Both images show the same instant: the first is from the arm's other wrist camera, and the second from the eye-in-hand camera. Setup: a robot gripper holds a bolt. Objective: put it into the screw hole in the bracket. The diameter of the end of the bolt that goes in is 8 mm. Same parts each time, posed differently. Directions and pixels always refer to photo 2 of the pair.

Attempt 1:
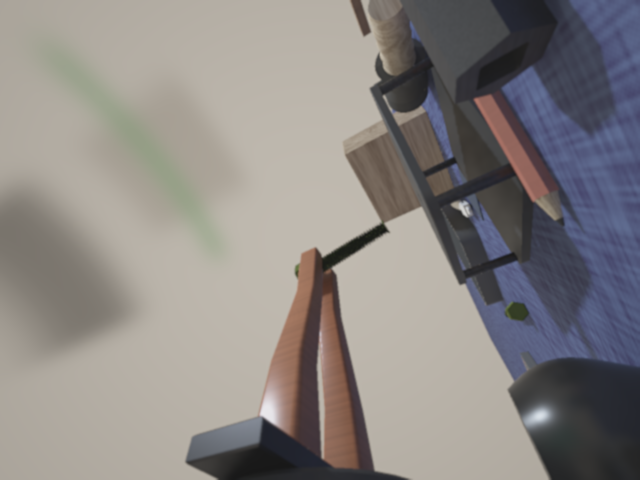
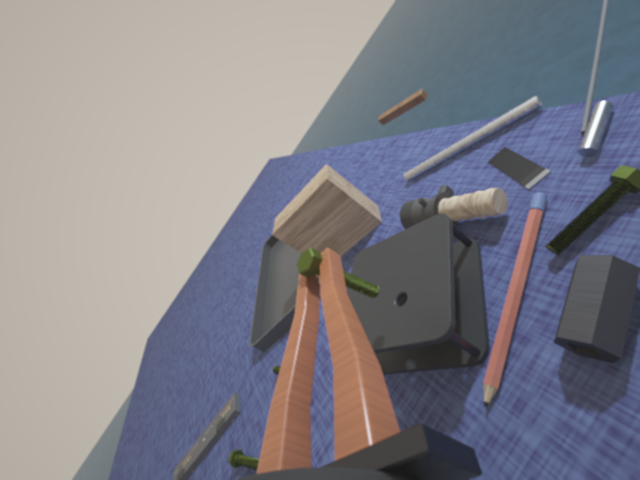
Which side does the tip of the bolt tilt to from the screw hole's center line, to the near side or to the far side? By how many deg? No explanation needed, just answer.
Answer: 7 degrees to the far side
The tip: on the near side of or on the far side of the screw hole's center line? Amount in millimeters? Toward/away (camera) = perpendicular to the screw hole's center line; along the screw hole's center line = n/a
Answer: 1.5 mm to the near side
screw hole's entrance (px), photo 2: [400, 299]

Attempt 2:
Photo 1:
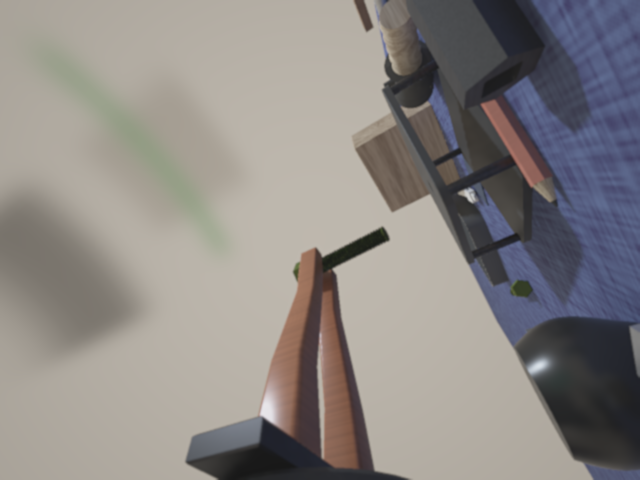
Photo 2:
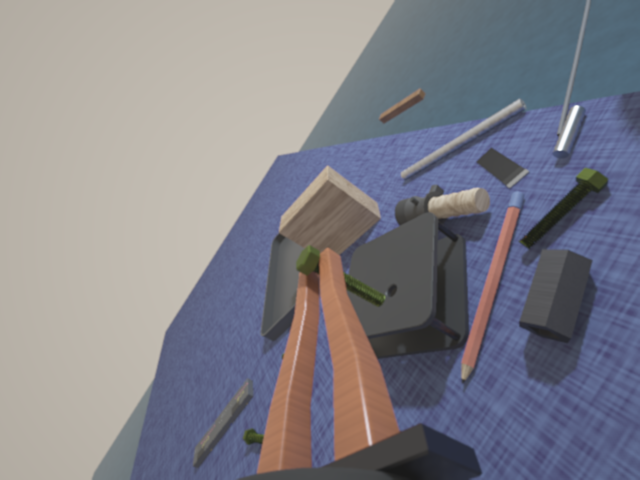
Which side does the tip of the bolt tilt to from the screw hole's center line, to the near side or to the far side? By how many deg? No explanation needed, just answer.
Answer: 6 degrees to the near side
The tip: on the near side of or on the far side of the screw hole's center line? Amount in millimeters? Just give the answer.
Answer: 32.5 mm to the near side
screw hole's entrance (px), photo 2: [391, 290]

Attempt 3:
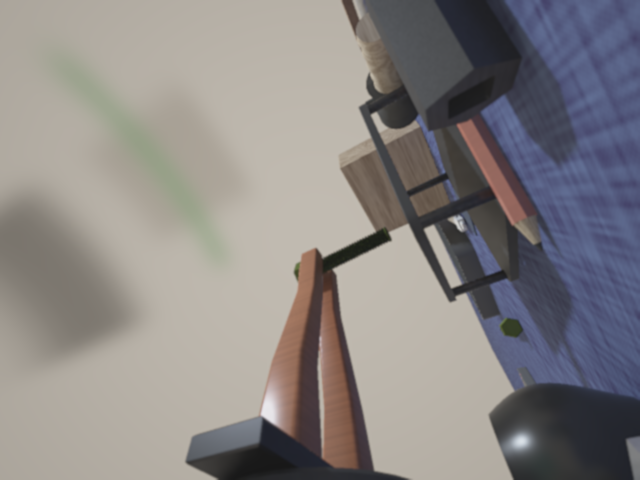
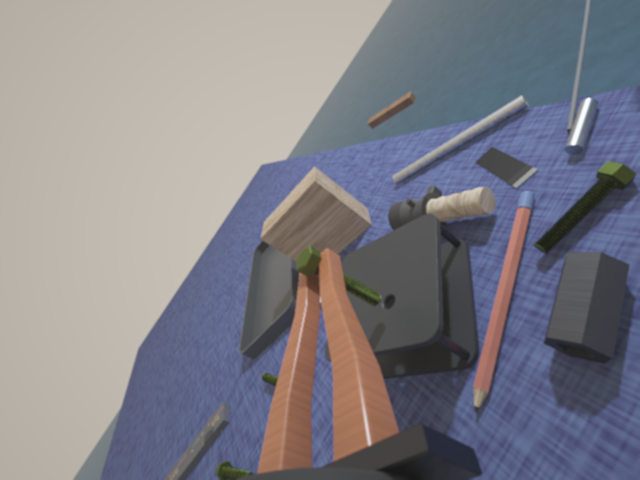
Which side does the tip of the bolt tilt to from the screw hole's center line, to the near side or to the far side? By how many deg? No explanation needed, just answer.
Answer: 1 degree to the near side
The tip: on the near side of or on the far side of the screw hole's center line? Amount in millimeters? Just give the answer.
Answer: 4.5 mm to the near side
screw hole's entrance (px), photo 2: [388, 301]

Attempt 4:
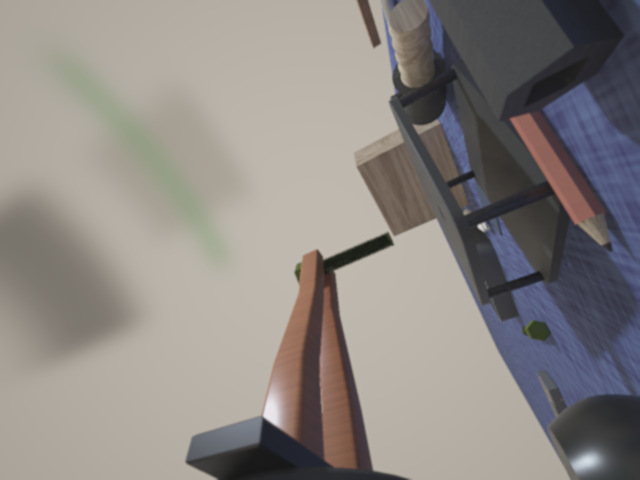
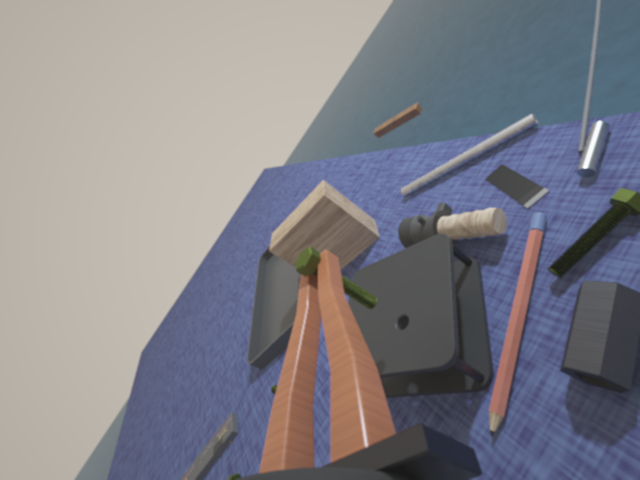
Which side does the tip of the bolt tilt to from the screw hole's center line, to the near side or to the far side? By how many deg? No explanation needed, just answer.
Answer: 0 degrees
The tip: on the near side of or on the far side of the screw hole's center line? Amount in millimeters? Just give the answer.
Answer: 0.0 mm
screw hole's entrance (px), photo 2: [402, 322]
